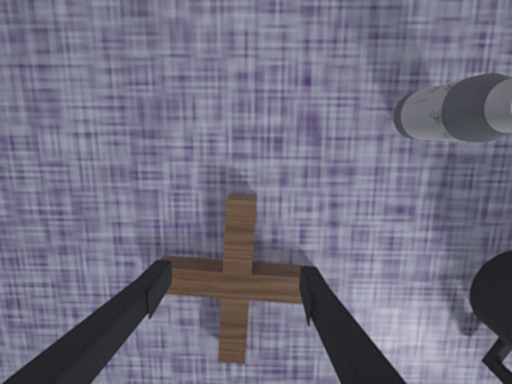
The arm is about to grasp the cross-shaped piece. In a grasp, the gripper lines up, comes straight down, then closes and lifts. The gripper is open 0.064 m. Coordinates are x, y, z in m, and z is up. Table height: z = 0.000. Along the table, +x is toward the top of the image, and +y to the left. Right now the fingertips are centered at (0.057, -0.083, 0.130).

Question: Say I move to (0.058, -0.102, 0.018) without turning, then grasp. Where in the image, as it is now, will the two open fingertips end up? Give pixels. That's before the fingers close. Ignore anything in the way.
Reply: (230, 212) and (305, 215)

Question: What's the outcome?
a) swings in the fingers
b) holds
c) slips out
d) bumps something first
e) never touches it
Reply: d

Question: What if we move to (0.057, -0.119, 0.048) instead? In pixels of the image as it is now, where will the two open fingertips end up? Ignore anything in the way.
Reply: (249, 223) and (333, 227)

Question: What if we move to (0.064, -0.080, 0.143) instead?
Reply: (156, 270) and (296, 276)
